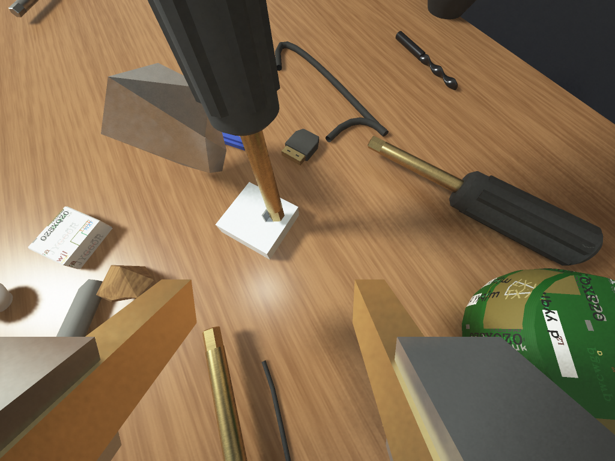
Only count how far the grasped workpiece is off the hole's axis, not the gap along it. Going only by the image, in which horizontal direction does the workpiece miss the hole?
Rightward

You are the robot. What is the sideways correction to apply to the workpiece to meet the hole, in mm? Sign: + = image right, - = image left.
-4.0 mm

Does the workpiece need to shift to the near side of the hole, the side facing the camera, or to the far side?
far

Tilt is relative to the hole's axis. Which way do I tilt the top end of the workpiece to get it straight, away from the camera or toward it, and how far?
Toward the camera, 8.2 degrees

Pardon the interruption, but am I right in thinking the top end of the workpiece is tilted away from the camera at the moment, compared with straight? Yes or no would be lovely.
Yes

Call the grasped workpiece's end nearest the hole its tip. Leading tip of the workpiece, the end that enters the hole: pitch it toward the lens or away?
Away
